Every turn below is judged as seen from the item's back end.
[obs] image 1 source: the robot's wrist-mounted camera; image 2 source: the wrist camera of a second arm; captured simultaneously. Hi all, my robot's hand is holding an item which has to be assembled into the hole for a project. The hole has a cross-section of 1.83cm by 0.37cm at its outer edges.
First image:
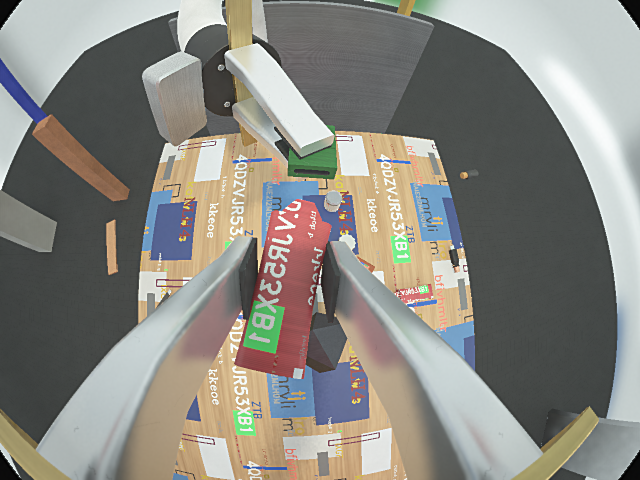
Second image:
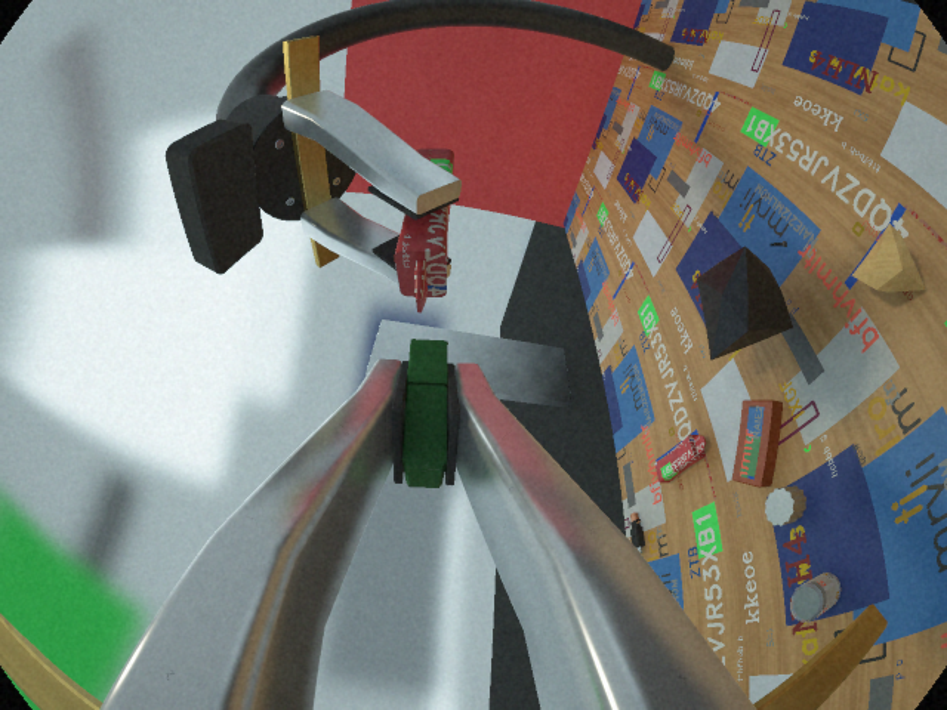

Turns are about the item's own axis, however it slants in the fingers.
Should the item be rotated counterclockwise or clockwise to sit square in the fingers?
Counterclockwise
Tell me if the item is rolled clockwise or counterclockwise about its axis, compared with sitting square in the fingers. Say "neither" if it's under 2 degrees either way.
Clockwise
